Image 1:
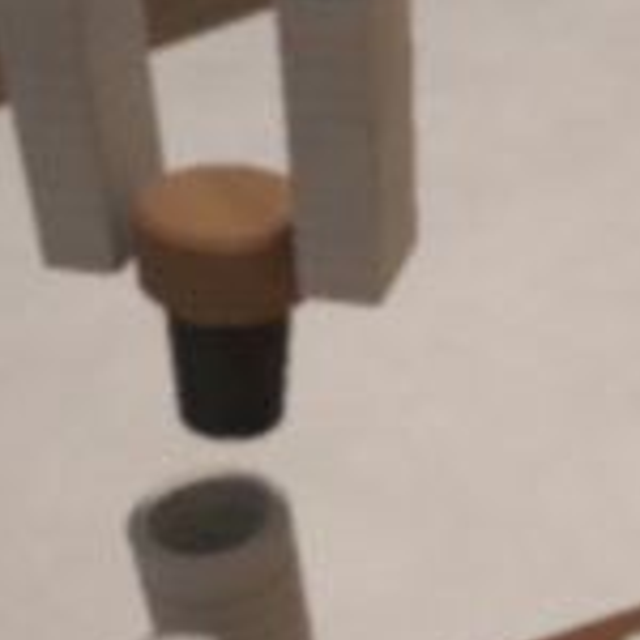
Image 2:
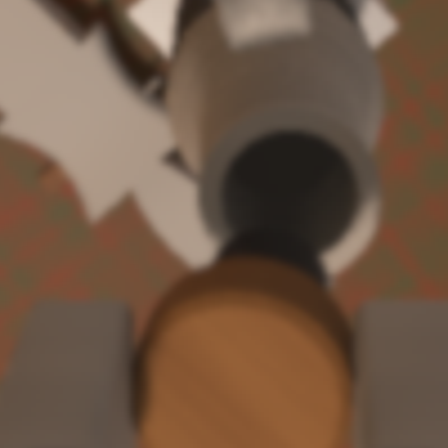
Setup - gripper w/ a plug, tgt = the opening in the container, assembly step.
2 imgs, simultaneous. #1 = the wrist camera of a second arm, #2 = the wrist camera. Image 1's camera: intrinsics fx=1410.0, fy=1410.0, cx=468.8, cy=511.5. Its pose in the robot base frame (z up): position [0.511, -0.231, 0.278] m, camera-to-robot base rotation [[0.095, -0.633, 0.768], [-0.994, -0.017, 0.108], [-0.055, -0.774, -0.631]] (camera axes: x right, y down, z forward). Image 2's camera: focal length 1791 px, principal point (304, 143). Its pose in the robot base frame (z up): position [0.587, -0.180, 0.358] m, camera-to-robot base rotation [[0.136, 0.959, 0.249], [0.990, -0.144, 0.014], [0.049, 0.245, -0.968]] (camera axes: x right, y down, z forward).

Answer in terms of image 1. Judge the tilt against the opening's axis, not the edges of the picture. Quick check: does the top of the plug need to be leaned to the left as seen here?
Yes.
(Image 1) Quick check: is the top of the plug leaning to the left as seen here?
No.
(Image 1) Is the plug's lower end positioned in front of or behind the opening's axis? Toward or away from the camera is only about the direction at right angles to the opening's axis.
behind
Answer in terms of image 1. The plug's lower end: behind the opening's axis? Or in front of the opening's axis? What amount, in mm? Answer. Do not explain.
4 mm behind
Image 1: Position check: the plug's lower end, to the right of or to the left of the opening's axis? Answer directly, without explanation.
right
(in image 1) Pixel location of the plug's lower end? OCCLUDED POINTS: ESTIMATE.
(231, 412)
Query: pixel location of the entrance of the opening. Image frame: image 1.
(208, 515)
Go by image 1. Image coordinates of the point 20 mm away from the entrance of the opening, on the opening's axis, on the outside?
(178, 380)
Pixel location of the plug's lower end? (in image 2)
(268, 284)
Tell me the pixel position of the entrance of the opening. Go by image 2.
(289, 197)
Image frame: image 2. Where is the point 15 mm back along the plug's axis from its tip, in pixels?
(253, 343)
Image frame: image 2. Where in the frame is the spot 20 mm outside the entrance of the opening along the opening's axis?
(298, 253)
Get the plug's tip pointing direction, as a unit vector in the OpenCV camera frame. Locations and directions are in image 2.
[0.08, -0.30, 0.95]
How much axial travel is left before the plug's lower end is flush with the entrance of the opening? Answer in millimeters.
12 mm
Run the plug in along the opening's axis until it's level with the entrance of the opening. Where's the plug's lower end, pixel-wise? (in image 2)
(265, 251)
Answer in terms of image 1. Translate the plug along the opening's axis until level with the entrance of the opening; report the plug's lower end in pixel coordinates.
(246, 487)
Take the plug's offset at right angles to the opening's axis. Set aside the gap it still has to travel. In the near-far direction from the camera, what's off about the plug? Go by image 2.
It's too far from the camera.
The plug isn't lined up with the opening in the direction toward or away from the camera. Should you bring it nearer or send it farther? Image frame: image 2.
Nearer
